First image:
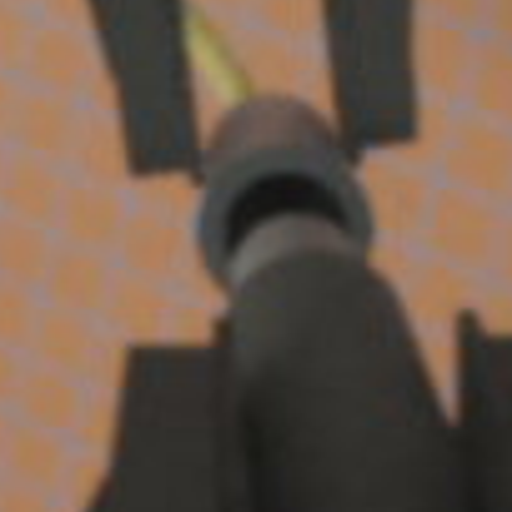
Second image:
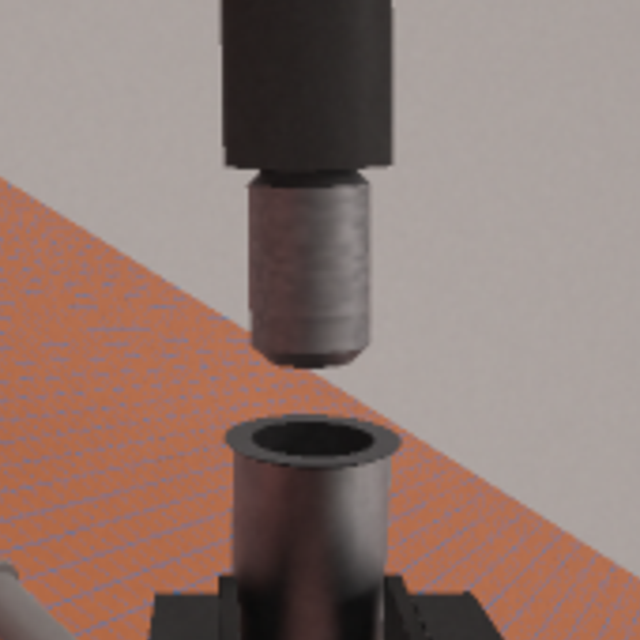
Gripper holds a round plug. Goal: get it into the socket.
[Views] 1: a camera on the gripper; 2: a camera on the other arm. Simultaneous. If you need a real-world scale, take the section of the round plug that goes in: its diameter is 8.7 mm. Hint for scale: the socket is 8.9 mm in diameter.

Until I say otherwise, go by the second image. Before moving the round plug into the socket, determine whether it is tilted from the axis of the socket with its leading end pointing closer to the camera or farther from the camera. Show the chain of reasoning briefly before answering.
If it were straight, the round plug would be seen about 76° from end-on
It's seen about 79° from end-on
Its tail end leans 79 - 76 = 3° farther from the camera, so its leading end points closer to the camera
Final answer: closer
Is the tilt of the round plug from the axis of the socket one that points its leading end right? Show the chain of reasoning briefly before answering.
Leading end at (310, 360)
20 mm back along its center line: (307, 79)
If it were straight, that would be at (317, 80)
The difference has a component of 9.6 px left
At about 14.38 px/mm, that's 9.6 / 14.38 = 0.7 mm
Its tail end leans asin(0.7 / 20) = 2° that way, so its leading end points right
Final answer: yes
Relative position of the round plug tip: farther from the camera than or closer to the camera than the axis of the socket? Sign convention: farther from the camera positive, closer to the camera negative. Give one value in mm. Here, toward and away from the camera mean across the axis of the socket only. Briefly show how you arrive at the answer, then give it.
The second image: leading end at (310, 360), socket at (313, 439)
The first image: leading end at (295, 269), socket at (285, 231)
Let g be the gap along the axis, d the offset away from the second image's camera, and s the offset to the right in the second image
s ≈ -0.3 mm
In the second image it looks 5.6 mm out along the axis: 0.96 g + 0.29 d = 5.6
In the first image it looks 2.7 mm out along the axis: 0.25 g + 0.96 d - 0.13 s = 2.7
Solving: g = 5.4 mm, d = 1.4 mm
Final answer: +1.4
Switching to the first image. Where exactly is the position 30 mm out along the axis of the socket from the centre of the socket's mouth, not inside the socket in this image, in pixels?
(309, 357)
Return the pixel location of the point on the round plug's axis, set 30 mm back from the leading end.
(340, 438)
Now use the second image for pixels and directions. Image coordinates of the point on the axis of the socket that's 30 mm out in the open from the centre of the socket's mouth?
(323, 15)
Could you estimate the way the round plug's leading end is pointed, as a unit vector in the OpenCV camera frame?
[0.02, 0.98, 0.19]
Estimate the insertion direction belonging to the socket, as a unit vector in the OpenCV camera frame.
[-0.01, 0.97, 0.25]
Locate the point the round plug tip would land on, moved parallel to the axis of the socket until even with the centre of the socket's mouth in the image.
(308, 433)
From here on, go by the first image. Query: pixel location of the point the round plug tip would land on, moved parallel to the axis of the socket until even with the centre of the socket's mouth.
(291, 249)
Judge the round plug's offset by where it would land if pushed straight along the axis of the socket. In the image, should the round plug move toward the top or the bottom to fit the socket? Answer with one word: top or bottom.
top
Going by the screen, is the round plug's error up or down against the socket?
The error is down on the screen.
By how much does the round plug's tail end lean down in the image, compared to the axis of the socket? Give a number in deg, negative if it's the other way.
+3
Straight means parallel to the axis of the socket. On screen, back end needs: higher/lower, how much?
Higher, 3°
